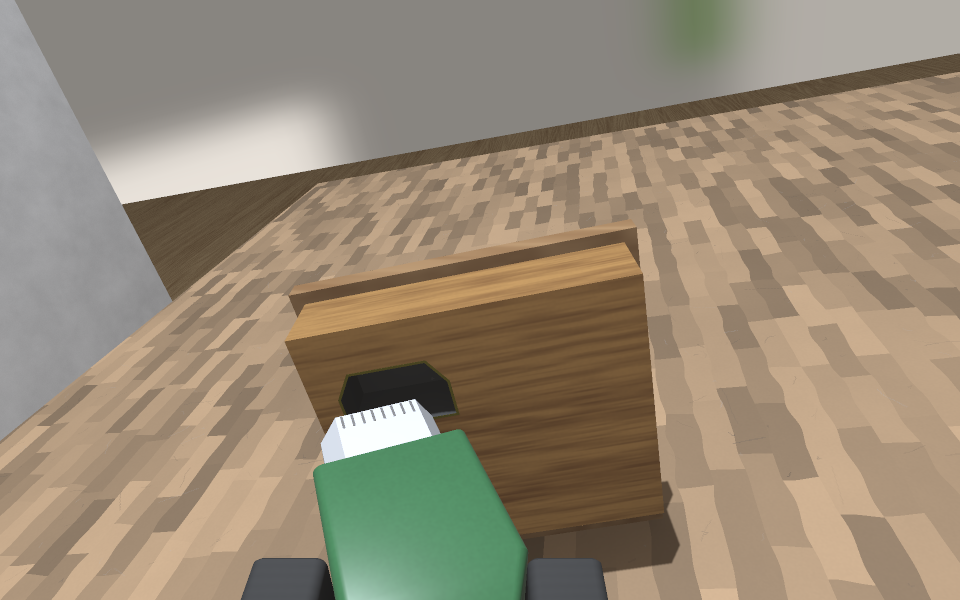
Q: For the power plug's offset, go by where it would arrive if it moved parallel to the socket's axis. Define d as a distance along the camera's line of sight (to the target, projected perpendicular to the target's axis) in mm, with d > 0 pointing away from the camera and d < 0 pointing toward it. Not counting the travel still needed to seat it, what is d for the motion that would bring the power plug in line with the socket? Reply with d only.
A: -5.2
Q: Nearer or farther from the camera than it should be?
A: farther
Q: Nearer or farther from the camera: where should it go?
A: nearer
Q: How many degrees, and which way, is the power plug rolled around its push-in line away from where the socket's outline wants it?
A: 12° clockwise.
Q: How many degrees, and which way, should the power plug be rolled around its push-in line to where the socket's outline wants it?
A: 12° counterclockwise.
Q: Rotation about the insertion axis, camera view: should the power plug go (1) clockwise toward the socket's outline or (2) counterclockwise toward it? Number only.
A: 2
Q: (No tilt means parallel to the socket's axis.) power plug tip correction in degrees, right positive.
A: 21
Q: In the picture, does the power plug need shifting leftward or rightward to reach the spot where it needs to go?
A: It needs shifting rightward.
